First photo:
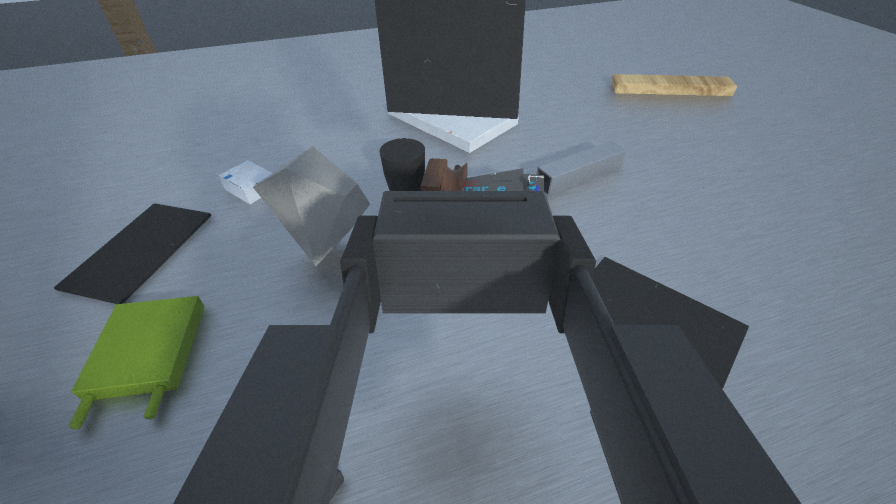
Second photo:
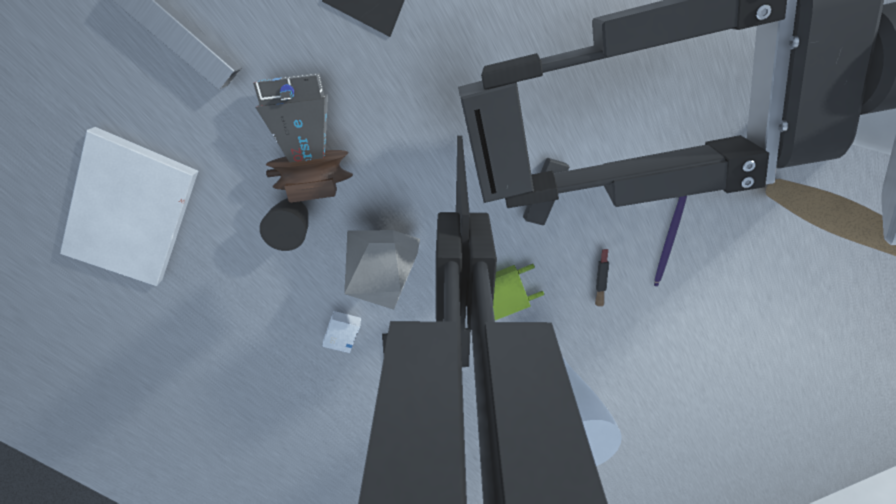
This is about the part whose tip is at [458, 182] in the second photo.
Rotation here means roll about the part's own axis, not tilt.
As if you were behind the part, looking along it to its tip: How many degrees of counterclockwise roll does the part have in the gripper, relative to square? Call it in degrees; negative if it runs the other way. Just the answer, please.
0.0
